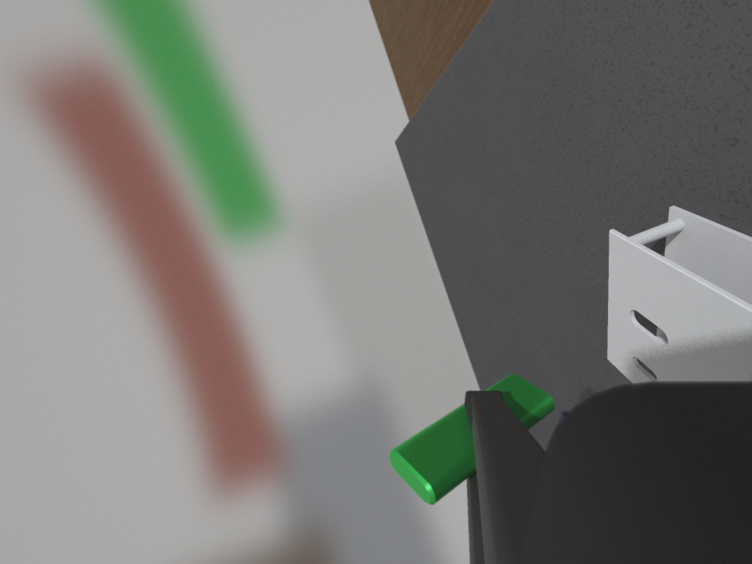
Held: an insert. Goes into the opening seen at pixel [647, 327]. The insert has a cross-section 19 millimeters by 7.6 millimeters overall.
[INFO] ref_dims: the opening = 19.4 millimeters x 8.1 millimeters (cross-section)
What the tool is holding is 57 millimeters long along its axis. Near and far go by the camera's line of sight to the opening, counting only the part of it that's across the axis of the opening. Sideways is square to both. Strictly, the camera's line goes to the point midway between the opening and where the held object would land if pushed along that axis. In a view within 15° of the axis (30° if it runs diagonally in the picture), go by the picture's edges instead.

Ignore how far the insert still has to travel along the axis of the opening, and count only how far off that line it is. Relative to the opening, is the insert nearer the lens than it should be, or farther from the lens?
Nearer
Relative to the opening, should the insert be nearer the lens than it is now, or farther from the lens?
Farther
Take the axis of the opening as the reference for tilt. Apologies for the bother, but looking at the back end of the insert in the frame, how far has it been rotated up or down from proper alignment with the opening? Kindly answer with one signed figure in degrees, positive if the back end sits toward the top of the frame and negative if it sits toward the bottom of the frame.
-8.6°
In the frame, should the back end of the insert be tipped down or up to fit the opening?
up
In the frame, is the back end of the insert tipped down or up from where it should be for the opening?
down
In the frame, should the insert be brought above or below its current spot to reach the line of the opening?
Above
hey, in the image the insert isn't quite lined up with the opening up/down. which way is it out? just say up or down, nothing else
down
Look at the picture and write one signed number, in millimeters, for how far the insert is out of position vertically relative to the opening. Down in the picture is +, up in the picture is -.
+5.7 mm
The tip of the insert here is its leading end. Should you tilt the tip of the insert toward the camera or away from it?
toward
